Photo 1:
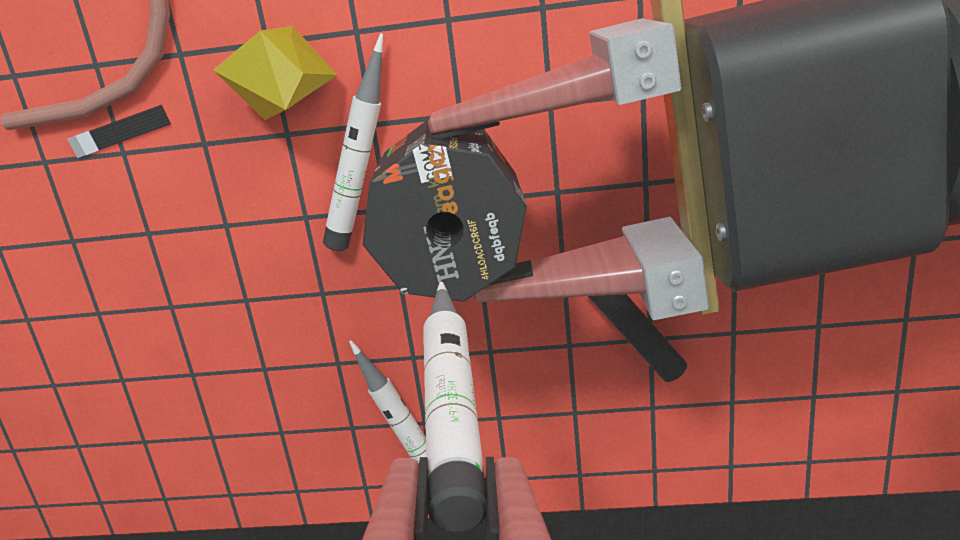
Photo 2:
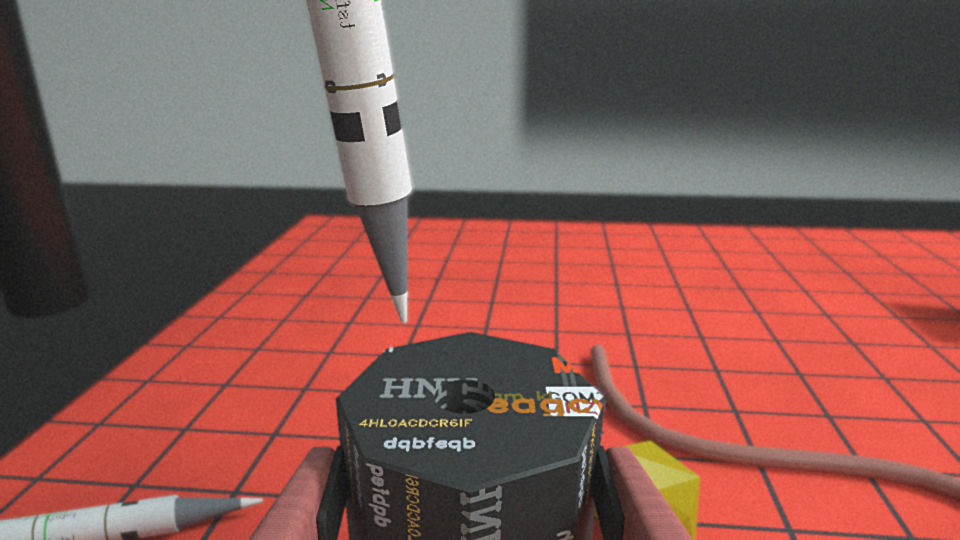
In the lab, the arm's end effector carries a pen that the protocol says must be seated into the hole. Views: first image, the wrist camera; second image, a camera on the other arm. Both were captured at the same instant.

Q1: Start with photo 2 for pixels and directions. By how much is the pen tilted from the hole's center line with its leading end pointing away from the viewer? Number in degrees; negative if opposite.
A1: 1
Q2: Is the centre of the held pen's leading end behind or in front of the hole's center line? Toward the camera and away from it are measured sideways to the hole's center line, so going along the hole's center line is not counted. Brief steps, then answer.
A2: Photo 2: leading end at (403, 321), hole at (464, 395)
Photo 1: leading end at (441, 283), hole at (444, 229)
Let g be the gap along the axis, d the offset away from photo 2's camera, and s the offset to the right in photo 2
s ≈ -10.7 mm
In photo 2 it looks 13.3 mm out along the axis: 0.83 g + 0.56 d + 0.03 s = 13.3
In photo 1 it looks -0.2 mm across the axis (right is positive): -0.94 d - 0.35 s = -0.2
Solving: g = 13.6 mm, d = 4.2 mm
Answer: Behind
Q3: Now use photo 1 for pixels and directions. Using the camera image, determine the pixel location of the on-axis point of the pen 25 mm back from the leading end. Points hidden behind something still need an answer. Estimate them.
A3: (444, 330)
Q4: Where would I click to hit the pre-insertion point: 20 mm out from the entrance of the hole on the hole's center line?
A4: (443, 252)
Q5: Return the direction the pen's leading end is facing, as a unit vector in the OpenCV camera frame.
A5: [-0.07, -0.46, 0.88]
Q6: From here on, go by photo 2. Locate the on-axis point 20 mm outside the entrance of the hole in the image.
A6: (464, 298)
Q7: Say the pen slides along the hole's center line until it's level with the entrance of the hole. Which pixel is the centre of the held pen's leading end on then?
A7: (406, 385)
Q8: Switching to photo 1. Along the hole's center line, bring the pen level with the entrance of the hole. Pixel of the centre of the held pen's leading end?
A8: (442, 266)
